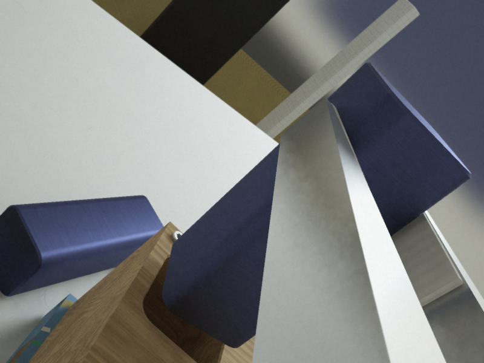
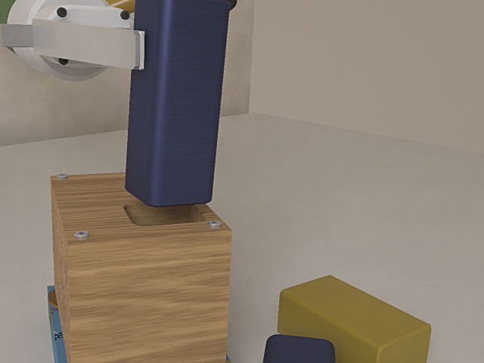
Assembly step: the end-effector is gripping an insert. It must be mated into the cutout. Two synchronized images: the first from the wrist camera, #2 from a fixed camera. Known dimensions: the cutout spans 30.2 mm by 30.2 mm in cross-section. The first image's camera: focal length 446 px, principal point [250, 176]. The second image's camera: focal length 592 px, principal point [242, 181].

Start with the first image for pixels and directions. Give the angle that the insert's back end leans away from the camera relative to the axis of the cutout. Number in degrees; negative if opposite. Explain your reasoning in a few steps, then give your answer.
If it were straight, the insert would be seen about 55° from end-on
It's seen about 54° from end-on
Its back end leans 55 - 54 = 1° towards the camera, so its tip points away from the camera
Final answer: -1
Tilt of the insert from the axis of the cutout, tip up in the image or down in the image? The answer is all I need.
down
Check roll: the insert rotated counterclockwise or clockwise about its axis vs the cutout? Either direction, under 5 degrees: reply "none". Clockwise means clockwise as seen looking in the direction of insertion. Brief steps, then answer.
Across its tip, its midline runs from [168, 269] to [239, 314]
Matched to the cutout, that would run from [170, 263] to [238, 320]
So it's rolled about 11° counterclockwise
Final answer: counterclockwise
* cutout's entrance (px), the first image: [191, 308]
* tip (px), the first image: [205, 292]
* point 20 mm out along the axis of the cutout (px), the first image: [236, 276]
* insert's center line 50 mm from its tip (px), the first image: [325, 192]
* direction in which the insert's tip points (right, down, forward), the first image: [-0.68, 0.63, 0.38]
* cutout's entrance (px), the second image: [164, 211]
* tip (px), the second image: [167, 195]
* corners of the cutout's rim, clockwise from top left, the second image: [122, 203], [188, 199], [209, 220], [135, 226]
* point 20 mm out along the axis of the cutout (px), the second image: [164, 166]
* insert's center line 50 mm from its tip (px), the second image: [176, 75]
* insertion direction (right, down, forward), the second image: [-0.05, 0.96, 0.27]
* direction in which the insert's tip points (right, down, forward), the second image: [-0.10, 0.96, 0.25]
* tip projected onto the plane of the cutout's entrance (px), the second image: [167, 212]
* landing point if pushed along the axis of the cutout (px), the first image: [188, 304]
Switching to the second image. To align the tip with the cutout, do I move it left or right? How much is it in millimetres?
left, 1.5 mm
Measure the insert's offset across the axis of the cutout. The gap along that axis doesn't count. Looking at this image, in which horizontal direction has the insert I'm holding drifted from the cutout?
To the right.
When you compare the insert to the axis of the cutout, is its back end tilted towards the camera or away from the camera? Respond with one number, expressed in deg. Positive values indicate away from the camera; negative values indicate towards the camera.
1
